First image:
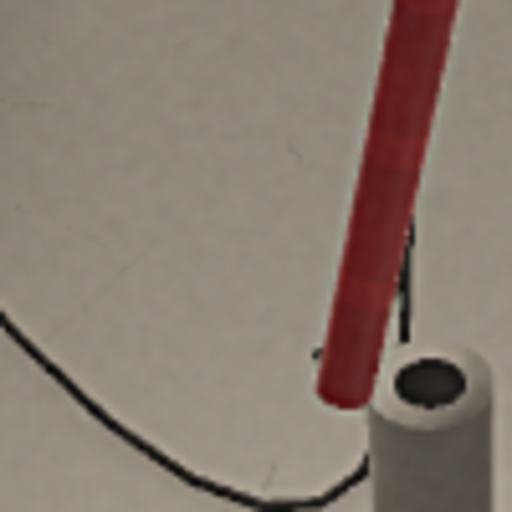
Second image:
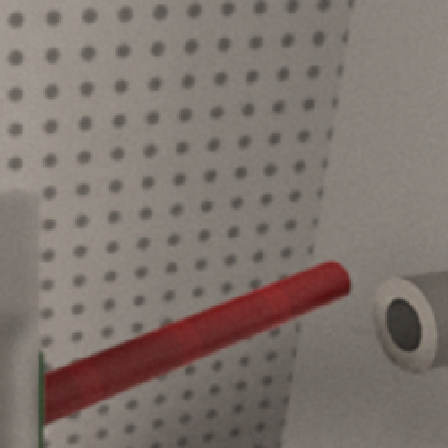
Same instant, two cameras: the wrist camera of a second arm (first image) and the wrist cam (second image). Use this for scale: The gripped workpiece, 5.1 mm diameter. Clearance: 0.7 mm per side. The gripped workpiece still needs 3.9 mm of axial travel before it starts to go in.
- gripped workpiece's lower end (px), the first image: (343, 391)
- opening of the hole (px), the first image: (430, 383)
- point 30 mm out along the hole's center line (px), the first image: (423, 108)
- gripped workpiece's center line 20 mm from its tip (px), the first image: (385, 194)
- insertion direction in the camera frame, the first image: [0.02, 0.81, 0.59]
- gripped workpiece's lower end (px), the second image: (335, 279)
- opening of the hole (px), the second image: (403, 325)
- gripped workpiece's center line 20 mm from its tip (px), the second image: (214, 329)
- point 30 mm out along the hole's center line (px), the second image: (176, 362)
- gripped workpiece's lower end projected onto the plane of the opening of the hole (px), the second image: (362, 275)
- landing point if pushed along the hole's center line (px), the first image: (345, 424)

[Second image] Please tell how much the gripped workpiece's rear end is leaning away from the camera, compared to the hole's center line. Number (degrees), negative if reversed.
-9

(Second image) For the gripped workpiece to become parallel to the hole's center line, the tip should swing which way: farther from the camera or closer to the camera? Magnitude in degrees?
9° closer

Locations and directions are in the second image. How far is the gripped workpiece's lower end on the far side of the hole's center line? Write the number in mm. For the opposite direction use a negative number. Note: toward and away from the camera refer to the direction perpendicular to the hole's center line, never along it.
+5.9

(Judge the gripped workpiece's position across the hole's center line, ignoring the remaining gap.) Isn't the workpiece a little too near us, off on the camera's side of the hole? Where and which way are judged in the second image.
No

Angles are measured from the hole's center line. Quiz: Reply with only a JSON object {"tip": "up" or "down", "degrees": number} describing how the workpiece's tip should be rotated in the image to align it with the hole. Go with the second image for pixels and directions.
{"tip": "down", "degrees": 11}

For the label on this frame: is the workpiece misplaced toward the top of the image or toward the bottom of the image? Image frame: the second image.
Top

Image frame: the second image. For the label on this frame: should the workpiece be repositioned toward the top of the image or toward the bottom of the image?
Bottom
